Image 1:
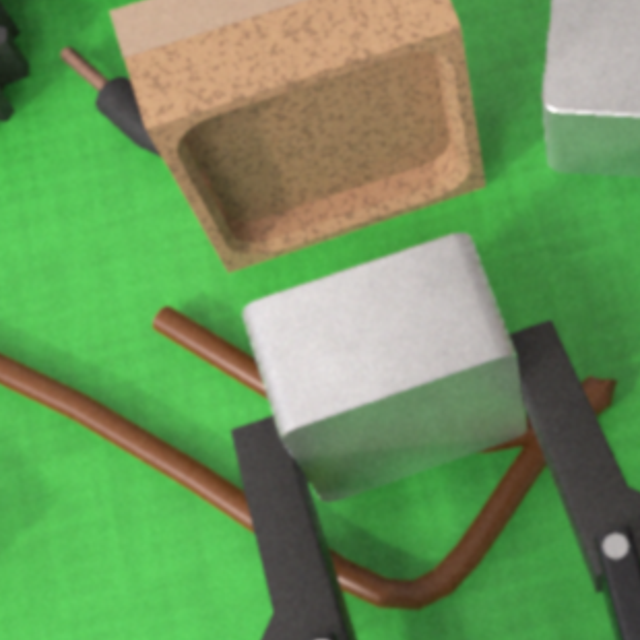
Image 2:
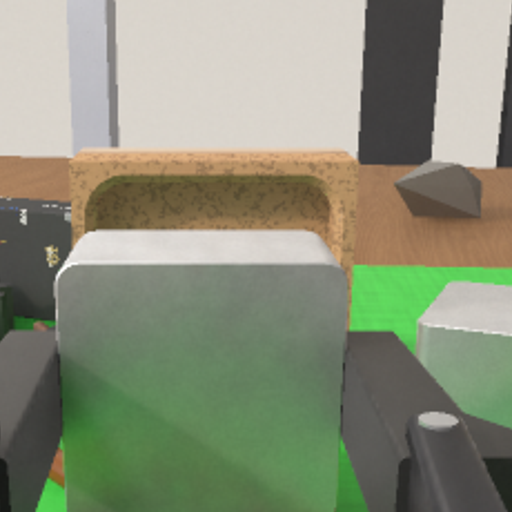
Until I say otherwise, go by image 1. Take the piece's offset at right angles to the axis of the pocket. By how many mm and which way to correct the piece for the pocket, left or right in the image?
3.0 mm right
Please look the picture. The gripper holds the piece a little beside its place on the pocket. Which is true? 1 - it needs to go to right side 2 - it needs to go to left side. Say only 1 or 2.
1
